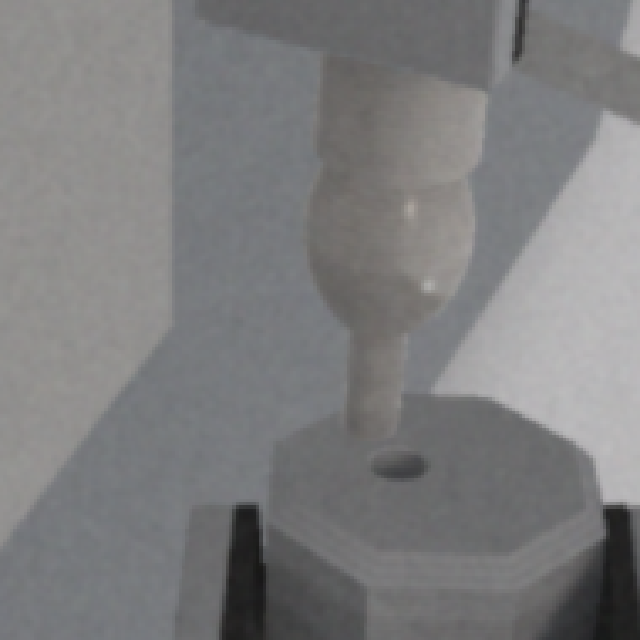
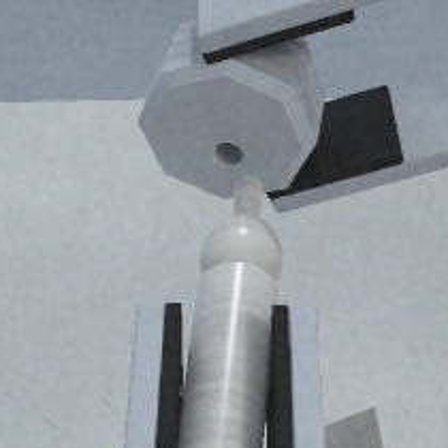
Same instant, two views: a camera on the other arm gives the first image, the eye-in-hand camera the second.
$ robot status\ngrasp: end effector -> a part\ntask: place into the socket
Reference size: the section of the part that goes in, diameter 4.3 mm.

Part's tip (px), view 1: [369, 425]
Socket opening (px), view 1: [398, 463]
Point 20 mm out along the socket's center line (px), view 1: [414, 236]
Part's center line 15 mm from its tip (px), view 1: [385, 258]
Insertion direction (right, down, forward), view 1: [-0.08, 0.84, 0.53]
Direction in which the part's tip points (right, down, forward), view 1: [-0.11, 0.78, 0.61]
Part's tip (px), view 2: [249, 186]
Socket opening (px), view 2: [228, 155]
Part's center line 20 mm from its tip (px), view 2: [239, 273]
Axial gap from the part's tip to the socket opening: 0.0057 m
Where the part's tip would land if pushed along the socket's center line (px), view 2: [254, 163]
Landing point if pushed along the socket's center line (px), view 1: [366, 487]
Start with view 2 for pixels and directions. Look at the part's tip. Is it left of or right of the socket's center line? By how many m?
0.0045 m right
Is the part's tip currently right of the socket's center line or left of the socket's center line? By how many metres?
0.0045 m right
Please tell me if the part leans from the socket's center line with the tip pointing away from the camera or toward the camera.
Away
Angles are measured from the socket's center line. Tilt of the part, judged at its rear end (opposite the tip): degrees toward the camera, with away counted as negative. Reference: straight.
4°
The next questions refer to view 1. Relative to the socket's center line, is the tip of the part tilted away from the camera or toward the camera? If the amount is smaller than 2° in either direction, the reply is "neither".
Away
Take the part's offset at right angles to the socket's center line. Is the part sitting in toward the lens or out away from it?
in
